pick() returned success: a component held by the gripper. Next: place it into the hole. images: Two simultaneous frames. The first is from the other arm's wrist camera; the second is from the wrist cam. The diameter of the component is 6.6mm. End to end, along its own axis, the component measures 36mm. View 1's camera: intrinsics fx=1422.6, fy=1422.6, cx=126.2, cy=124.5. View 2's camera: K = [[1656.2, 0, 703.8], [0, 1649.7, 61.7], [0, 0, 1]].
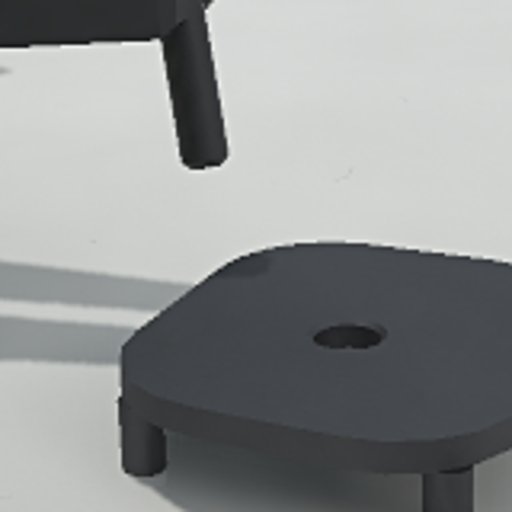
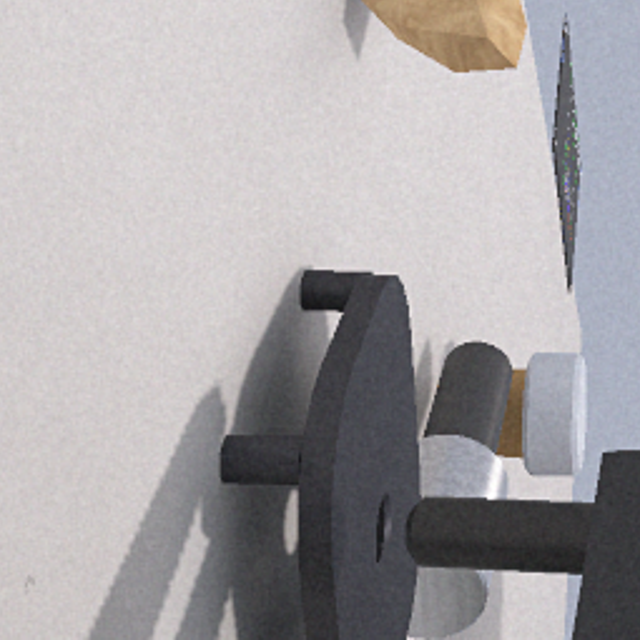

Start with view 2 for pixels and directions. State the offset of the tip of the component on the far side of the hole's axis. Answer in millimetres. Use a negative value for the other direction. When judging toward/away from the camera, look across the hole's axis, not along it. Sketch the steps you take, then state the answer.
View 2: tip at [414, 530], hole at [383, 531]
View 1: tip at [206, 166], hole at [347, 333]
Let g be the gap along the axis, d the offset away from view 2's camera, and s the offset downward in view 2
s ≈ -0.1 mm
In view 2 it looks 2.9 mm out along the axis: 0.98 g + 0.19 d = 2.9
In view 1 it looks 22.2 mm out along the axis: 0.92 g - 0.35 d - 0.2 s = 22.2
Solving: g = 10.1 mm, d = -36.8 mm
So: -36.8
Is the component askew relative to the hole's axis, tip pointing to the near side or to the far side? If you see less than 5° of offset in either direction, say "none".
far side
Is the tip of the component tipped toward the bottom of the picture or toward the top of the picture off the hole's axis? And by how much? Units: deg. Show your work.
Tip at [414, 530]
10 mm back along its center line: [512, 535]
If it were straight, that would be at [518, 532]
The difference has a component of 2.7 px toward the bottom of the picture
At about 10.88 px/mm, that's 2.7 / 10.88 = 0.2 mm
Its back end leans asin(0.2 / 10) = 1° that way, so its tip points toward the top of the picture
So: up, 1°
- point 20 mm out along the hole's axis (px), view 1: [343, 163]
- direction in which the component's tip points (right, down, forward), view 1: [0.17, 0.98, 0.05]
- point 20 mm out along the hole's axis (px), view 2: [553, 534]
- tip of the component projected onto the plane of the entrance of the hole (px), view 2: [310, 528]
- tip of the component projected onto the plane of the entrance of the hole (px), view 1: [210, 236]
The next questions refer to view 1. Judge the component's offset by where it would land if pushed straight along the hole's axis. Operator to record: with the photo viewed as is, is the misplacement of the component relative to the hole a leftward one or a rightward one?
Leftward
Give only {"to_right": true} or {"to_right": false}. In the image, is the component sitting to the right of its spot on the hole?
{"to_right": false}
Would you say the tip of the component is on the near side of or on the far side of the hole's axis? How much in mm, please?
far side, 33.5 mm
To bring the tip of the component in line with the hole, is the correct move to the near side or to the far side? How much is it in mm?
near side, 33.5 mm
